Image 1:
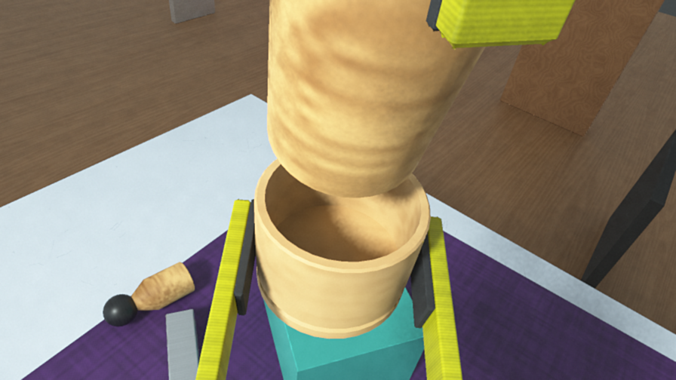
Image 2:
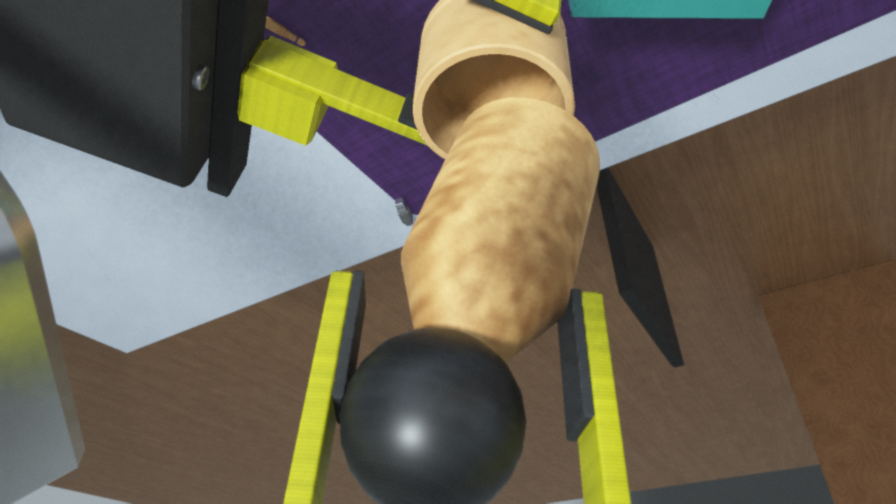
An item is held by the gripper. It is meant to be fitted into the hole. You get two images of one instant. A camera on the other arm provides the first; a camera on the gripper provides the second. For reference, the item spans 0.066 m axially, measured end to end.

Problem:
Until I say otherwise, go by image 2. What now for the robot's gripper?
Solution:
Swing the item's tail end 15° right and 4° farther from the camera, pivoting on its leading end. Move the item 6 mm left and 2 mm closer to the camera. Then slide it straight in.
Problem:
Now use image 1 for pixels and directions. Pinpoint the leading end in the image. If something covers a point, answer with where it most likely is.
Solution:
[346, 130]
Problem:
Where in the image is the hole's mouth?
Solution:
[344, 197]
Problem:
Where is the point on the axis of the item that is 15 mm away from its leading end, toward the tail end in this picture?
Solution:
[363, 67]
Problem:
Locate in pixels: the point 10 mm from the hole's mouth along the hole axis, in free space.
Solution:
[351, 154]
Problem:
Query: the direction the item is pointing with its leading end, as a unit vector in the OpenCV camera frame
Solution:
[-0.15, 0.48, 0.86]
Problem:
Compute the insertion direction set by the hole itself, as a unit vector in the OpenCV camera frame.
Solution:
[-0.11, 0.70, 0.71]
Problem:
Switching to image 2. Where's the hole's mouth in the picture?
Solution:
[492, 115]
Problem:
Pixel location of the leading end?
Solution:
[526, 157]
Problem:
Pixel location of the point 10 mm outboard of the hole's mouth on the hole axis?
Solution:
[492, 151]
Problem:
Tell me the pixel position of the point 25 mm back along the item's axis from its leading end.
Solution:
[491, 256]
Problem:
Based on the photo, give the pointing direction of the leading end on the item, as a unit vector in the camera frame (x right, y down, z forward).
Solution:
[0.31, -0.73, 0.61]
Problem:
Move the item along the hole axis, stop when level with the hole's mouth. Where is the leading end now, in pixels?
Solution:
[525, 122]
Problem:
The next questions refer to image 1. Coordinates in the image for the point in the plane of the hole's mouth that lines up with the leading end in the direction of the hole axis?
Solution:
[339, 171]
